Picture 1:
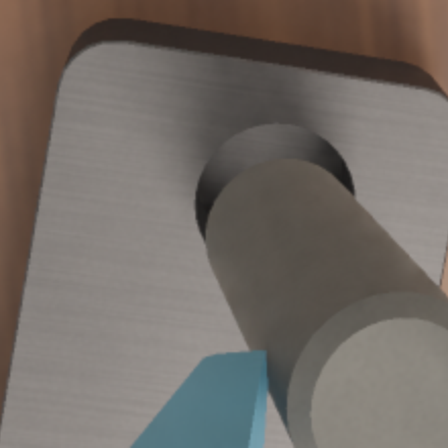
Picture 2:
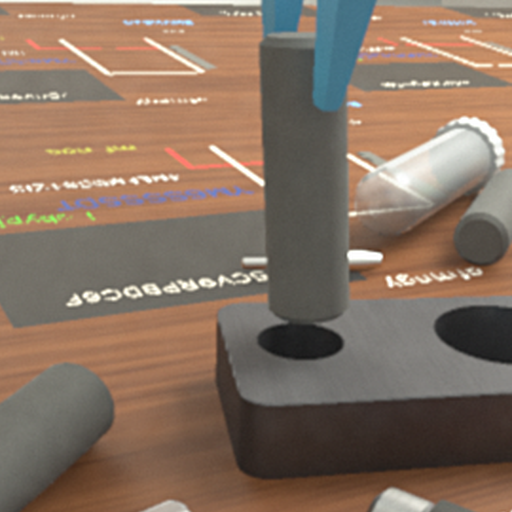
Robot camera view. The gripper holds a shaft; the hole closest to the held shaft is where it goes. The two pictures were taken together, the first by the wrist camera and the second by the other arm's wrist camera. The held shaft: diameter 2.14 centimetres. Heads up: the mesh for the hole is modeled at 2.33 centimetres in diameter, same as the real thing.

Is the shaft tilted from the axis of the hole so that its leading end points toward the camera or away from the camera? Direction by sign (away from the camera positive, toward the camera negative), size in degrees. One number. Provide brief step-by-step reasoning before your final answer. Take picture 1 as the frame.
Leading end at (280, 231)
50 mm back along its center line: (354, 341)
If it were straight, that would be at (307, 362)
The difference has a component of 8.8 px toward the camera
At about 8.83 px/mm, that's 8.8 / 8.83 = 1.0 mm
Its back end leans asin(1.0 / 50) = 1° that way, so its leading end points away from the camera
Final answer: 1
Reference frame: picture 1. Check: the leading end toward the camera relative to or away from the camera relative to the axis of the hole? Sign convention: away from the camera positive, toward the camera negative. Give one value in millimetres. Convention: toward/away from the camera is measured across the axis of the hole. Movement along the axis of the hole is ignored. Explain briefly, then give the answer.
Picture 1: leading end at (280, 231), hole at (275, 202)
Picture 2: leading end at (309, 312), hole at (300, 340)
Let g be the gap along the axis, d the offset away from picture 1's camera, and s the offset to the right in picture 1
s ≈ -0.2 mm
In picture 1 it looks 4.0 mm out along the axis: 0.27 g + 0.96 d = 4.0
In picture 2 it looks 7.5 mm out along the axis: 0.9 g + 0.24 d + 0.36 s = 7.5
Solving: g = 7.9 mm, d = 1.9 mm
Final answer: 1.9
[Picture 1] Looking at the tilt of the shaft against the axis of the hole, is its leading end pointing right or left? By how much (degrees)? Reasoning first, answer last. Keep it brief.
Leading end at (280, 231)
50 mm back along its center line: (354, 341)
If it were straight, that would be at (307, 362)
The difference has a component of 50.2 px right
At about 9.2 px/mm, that's 50.2 / 9.2 = 5.5 mm
Its back end leans asin(5.5 / 50) = 6° that way, so its leading end points left
Final answer: left, 6 degrees
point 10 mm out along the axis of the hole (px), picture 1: (279, 222)
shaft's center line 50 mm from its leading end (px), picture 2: (304, 121)
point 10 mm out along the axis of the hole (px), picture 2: (302, 306)
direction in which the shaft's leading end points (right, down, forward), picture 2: [-0.01, 0.94, 0.34]
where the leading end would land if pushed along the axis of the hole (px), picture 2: (307, 339)
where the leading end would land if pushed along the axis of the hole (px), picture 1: (276, 215)
